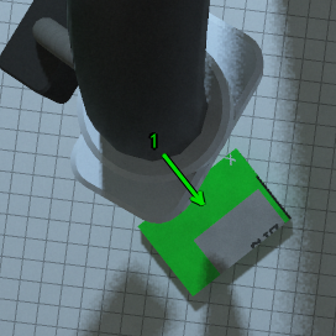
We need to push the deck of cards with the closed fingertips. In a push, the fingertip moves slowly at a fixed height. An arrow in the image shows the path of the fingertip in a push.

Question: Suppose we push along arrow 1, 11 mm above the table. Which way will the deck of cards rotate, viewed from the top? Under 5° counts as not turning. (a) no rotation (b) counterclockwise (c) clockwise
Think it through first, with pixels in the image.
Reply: The push goes from (164, 155) to (202, 203).
In the image, it goes mostly down.
The center of mass is at (215, 221).
The push's line passes through the center of mass.
Pushing down, through the center of mass, slides it with almost no turn.
Answer: a
